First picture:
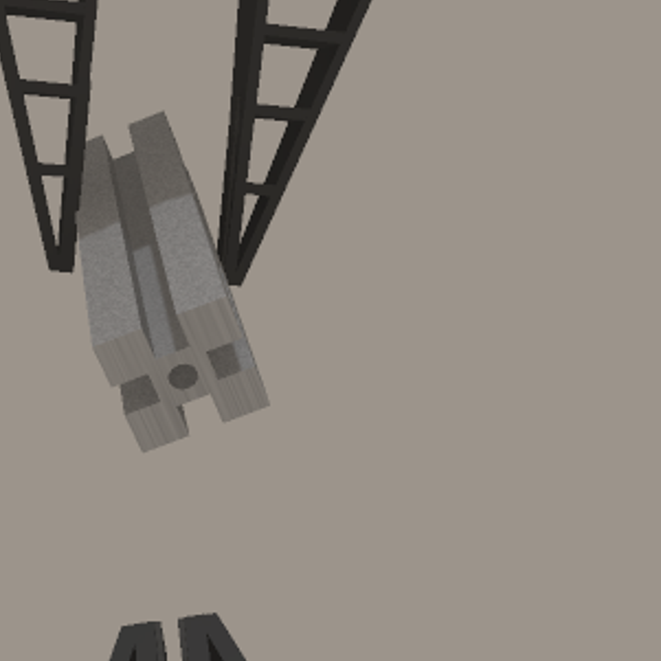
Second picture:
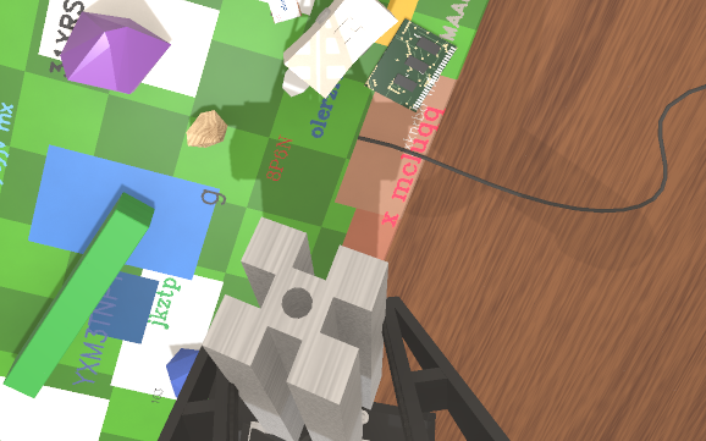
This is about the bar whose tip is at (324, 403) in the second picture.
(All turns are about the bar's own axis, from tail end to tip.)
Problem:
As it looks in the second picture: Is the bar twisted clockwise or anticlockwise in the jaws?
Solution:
clockwise
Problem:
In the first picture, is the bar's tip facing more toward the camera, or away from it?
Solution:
toward
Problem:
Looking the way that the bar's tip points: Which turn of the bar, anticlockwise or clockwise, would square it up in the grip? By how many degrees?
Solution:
29 degrees anticlockwise
